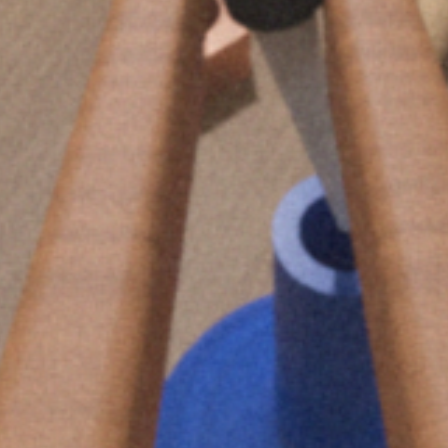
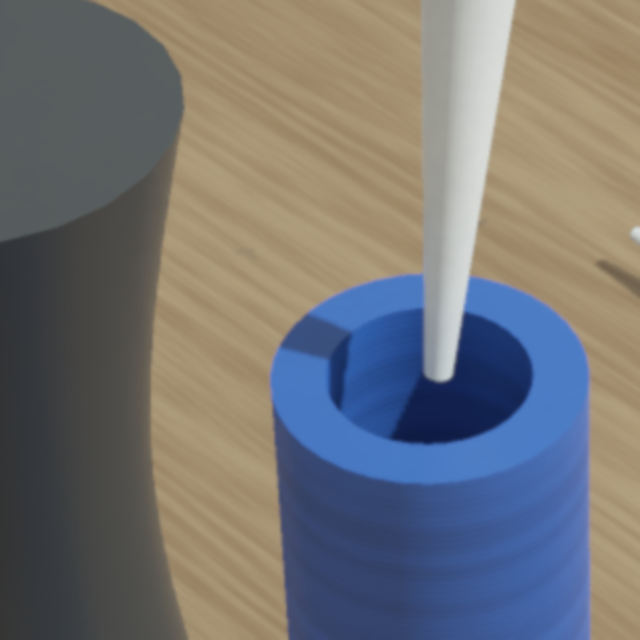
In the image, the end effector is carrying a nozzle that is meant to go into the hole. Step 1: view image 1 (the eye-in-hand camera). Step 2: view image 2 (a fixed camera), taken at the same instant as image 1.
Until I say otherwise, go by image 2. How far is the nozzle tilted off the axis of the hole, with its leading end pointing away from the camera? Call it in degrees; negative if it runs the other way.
-10
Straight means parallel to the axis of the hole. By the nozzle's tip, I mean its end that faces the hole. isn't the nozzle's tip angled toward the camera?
yes
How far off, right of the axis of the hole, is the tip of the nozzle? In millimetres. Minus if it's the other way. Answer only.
+0.5
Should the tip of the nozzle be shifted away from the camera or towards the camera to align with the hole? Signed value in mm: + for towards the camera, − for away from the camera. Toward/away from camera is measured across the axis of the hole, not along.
-0.3
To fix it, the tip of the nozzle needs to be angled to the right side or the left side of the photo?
It needs to be angled to the right side.
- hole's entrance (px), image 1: (345, 230)
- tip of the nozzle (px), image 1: (345, 225)
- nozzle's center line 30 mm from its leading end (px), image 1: (299, 71)
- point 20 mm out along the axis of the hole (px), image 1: (350, 130)
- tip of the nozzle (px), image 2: (438, 373)
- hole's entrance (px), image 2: (429, 374)
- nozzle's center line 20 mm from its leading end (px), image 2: (462, 63)
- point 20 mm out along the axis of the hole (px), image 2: (419, 97)
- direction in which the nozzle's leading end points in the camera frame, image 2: [-0.04, 0.90, 0.43]
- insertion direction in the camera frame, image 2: [0.06, 0.81, 0.58]
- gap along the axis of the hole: 0.3 mm
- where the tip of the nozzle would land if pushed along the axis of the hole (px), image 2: (438, 377)
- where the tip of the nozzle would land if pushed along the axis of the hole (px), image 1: (345, 226)
